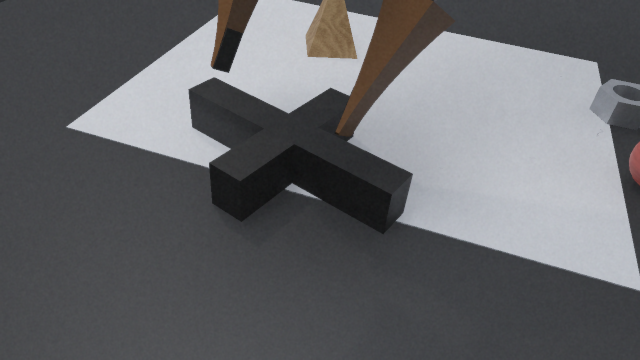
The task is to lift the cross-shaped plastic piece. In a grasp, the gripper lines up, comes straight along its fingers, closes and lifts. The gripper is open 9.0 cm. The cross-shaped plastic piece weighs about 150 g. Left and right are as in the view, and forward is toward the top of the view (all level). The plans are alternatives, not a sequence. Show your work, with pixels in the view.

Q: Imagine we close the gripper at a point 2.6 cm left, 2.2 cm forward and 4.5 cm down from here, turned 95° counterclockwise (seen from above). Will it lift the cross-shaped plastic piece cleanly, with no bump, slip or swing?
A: Open fingertips: (184, 174) and (280, 111)
Their height above the table: 1.1 cm
Way in: clear.
The fingers overlap it by 2.6 cm from their tips.
Width at the pads: 2.4 cm
Once gripped, the pads press on it head-on.
Weight: about 150 g
Center of mass: (290, 148)
The pads can hold that.
Answer: Yes.

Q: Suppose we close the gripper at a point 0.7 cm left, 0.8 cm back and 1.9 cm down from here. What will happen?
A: Open fingertips: (208, 105) and (323, 172)
Their height above the table: 3.7 cm
Way in: clear.
Between the pads: nothing. They close 0.4 cm short of it.
Answer: The fingers miss it, and close on air.
